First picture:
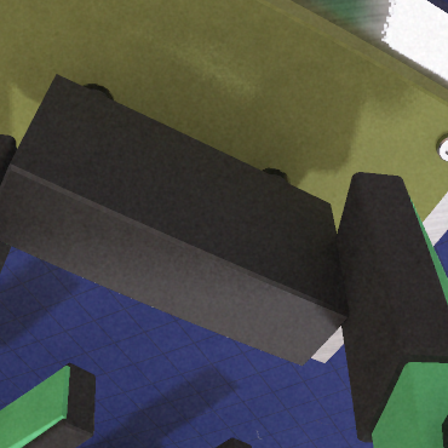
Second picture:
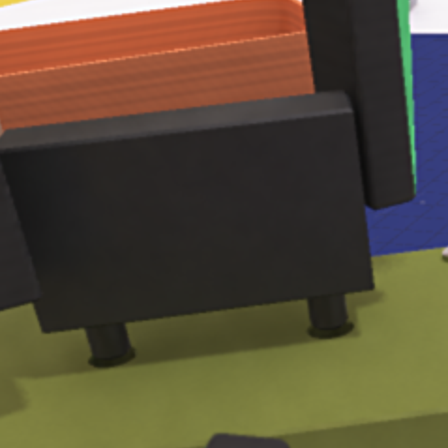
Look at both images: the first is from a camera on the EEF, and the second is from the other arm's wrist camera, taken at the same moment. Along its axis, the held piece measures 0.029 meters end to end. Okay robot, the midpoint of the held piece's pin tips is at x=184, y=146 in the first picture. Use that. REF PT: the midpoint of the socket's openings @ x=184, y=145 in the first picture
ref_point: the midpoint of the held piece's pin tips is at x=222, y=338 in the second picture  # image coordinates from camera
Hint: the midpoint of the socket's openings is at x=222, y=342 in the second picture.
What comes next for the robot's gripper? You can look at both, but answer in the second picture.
It's lined up and straight, so slide it straight in.
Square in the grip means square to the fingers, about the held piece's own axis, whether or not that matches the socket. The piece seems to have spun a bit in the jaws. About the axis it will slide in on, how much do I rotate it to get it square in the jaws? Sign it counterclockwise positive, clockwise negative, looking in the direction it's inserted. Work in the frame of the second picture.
22°
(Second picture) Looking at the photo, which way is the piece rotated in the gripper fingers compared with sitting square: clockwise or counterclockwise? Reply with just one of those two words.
clockwise
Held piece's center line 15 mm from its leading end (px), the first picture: x=178, y=205
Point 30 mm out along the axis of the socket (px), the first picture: x=170, y=282
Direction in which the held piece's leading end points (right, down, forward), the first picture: [0.12, -0.50, 0.86]
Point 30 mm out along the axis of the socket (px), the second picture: x=175, y=118
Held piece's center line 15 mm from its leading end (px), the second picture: x=199, y=233
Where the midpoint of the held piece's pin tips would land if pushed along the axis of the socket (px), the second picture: x=222, y=341
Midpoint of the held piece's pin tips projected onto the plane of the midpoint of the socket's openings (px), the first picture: x=185, y=144
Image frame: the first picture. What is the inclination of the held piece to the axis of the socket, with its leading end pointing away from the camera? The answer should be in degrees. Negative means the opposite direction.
0
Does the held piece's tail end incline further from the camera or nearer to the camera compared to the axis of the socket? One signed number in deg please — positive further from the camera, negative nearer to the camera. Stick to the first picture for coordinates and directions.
0
